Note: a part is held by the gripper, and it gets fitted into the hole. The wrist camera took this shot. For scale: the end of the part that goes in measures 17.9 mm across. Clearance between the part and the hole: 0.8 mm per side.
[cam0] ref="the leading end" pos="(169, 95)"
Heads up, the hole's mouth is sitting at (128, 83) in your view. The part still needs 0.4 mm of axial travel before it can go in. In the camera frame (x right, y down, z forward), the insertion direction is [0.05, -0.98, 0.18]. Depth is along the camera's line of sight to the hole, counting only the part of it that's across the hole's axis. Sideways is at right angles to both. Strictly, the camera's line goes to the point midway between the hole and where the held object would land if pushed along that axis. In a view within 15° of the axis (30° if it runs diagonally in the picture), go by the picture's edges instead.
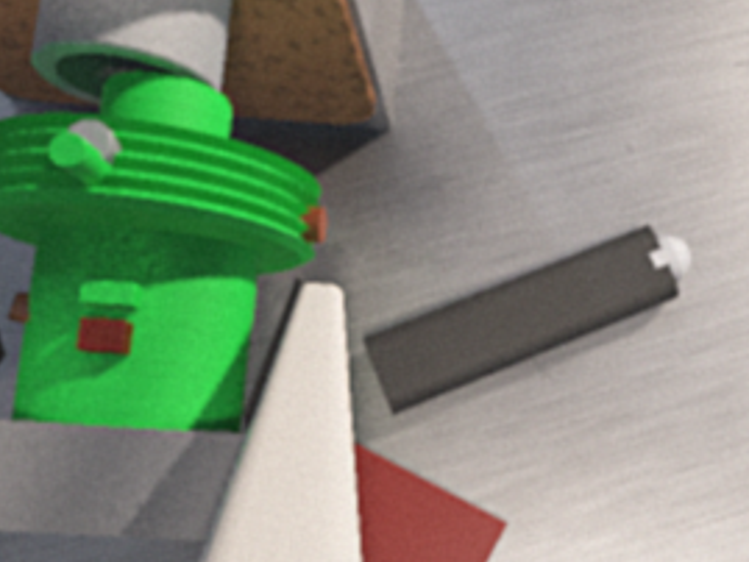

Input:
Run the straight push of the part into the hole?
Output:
No. Move the part 5.8 mm left. Then push it straight in.
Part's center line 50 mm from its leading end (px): (128, 427)
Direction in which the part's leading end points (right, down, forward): [0.05, -0.99, 0.15]
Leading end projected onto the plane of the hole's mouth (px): (169, 92)
